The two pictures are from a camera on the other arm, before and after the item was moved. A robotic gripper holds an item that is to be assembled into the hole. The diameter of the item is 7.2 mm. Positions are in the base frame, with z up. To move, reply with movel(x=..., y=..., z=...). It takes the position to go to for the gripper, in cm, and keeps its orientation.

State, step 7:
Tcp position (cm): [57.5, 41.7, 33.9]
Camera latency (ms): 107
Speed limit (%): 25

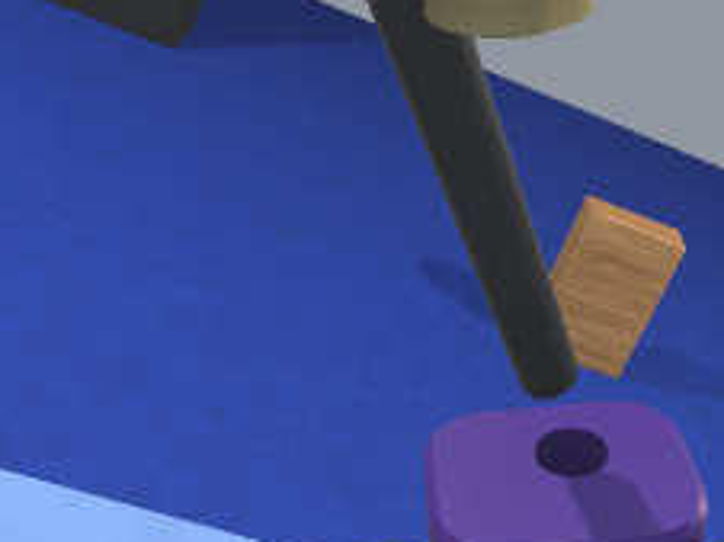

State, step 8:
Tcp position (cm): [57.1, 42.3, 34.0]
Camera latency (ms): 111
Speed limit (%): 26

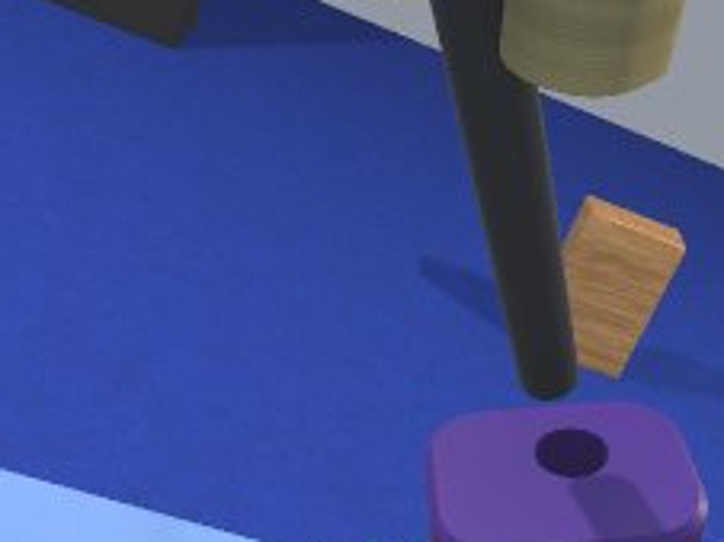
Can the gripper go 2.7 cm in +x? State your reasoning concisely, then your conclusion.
Now at [57.1, 42.3, 34.0]
Move by [2.7, 0.0, 0.0]
x: 57.1 + 2.7 = 59.8
y: 42.3 + 0.0 = 42.3
z: 34.0 + 0.0 = 34.0
Answer: movel(x=59.8, y=42.3, z=34.0)

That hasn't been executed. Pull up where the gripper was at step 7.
[57.5, 41.7, 33.9]

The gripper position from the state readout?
[57.1, 42.3, 34.0]
